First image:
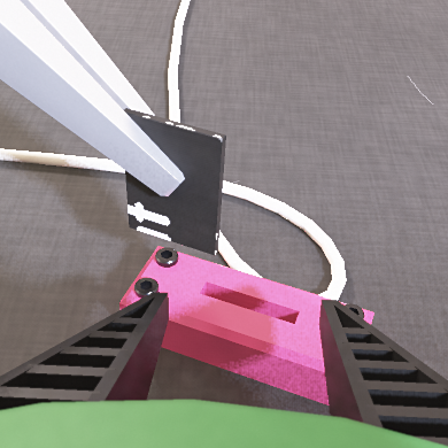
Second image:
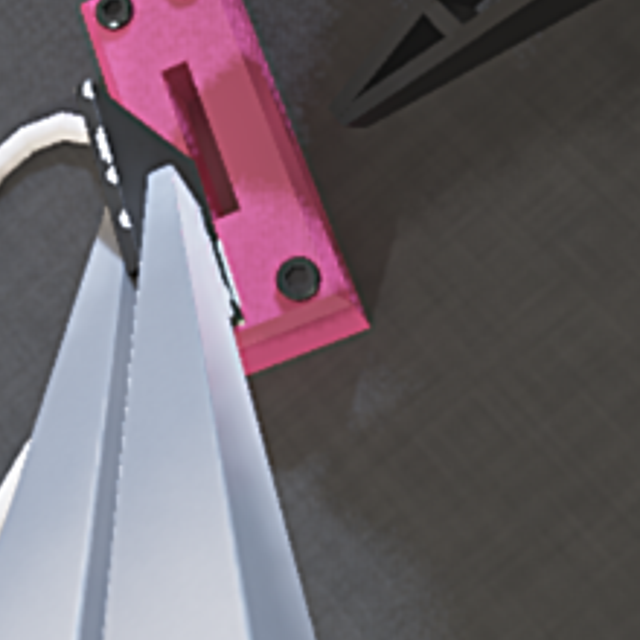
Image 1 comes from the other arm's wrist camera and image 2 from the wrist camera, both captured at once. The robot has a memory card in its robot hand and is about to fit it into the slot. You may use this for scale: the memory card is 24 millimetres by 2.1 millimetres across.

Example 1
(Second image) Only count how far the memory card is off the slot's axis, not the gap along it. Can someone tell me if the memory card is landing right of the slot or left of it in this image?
It's landing right of it.
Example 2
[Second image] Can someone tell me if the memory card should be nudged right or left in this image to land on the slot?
It should be nudged left.
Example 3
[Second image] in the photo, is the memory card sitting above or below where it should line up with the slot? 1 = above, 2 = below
2
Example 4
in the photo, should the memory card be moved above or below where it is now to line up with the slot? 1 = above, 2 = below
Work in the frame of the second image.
1
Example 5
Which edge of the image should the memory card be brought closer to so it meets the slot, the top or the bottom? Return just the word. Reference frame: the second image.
top
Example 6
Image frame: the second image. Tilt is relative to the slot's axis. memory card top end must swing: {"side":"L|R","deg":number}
{"side":"R","deg":5.7}
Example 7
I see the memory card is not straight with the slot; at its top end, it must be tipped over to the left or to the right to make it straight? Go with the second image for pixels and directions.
It must be tipped to the right.
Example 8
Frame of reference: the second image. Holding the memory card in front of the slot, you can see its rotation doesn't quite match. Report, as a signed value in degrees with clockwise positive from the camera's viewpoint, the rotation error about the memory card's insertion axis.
+1.8 degrees
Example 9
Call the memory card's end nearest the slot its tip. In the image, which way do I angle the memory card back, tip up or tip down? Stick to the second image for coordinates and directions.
Tip down
